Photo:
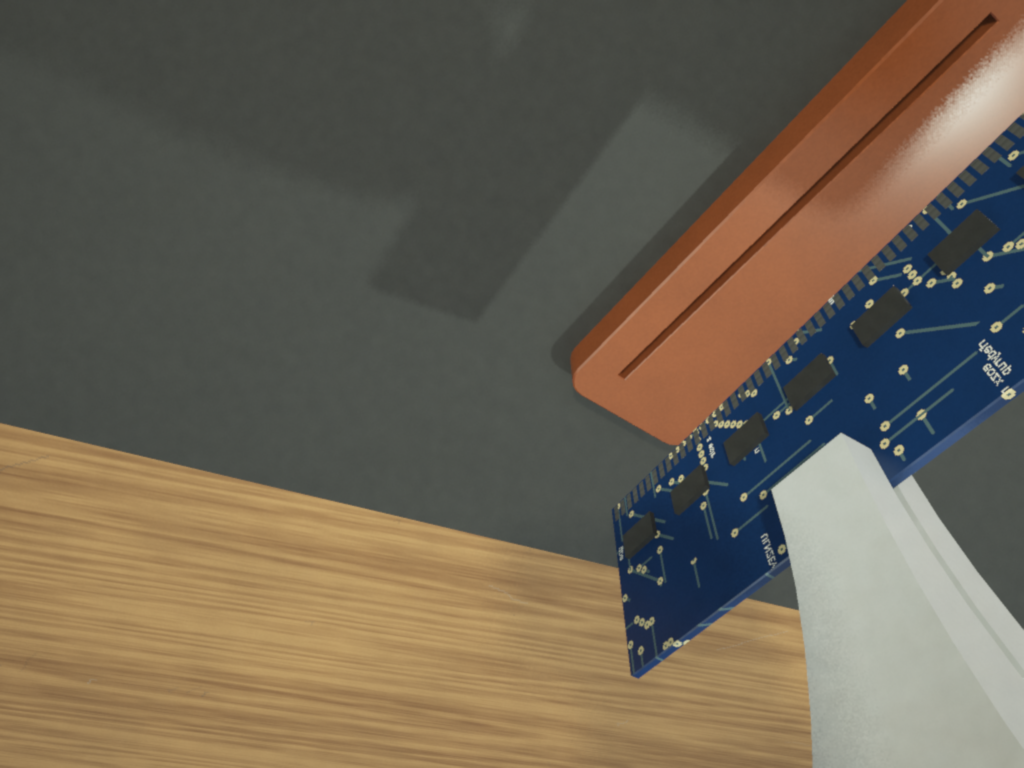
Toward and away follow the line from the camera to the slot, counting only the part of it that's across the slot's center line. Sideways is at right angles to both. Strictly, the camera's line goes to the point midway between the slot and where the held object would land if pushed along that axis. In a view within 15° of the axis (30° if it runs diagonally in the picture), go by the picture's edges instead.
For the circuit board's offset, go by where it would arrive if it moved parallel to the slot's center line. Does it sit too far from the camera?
No.

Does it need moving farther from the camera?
Yes.

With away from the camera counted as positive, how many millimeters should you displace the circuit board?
5.7 mm

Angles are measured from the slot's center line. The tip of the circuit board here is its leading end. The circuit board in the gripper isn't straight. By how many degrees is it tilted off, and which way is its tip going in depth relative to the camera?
2°, tip away from the camera

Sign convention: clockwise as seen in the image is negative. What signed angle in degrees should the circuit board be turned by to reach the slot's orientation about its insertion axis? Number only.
-4

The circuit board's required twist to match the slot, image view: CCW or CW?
CW

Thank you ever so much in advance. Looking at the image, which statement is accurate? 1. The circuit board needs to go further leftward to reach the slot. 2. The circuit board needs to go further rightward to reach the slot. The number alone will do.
2

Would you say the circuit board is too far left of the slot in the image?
Yes
